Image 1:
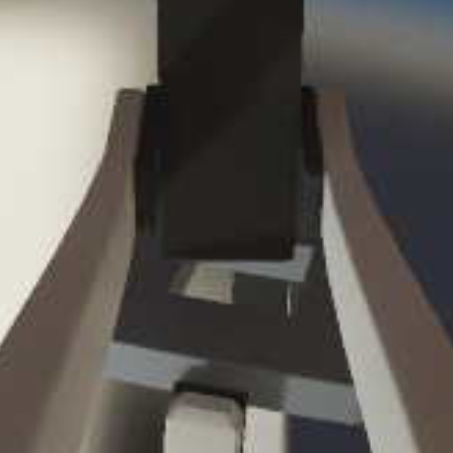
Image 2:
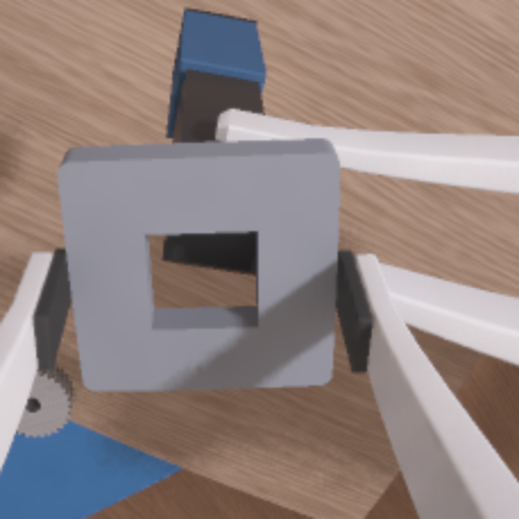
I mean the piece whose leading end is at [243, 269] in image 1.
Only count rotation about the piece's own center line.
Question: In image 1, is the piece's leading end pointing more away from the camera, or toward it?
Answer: toward
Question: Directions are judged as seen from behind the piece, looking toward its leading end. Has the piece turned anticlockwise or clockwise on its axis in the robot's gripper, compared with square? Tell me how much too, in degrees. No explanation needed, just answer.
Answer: anticlockwise, 2°
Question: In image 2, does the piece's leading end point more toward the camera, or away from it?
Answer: away
